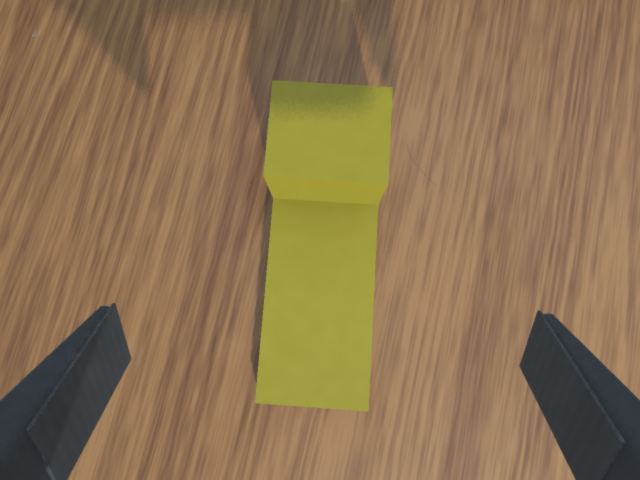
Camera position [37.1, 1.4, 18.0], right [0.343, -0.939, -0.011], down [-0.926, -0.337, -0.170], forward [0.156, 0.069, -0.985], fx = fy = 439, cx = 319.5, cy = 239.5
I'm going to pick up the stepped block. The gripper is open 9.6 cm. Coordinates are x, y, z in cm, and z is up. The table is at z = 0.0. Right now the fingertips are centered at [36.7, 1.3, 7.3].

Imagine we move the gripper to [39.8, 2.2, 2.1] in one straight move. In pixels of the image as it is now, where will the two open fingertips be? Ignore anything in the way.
[198, 236] and [460, 240]

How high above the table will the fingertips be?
2.1 cm

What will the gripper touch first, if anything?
Nothing
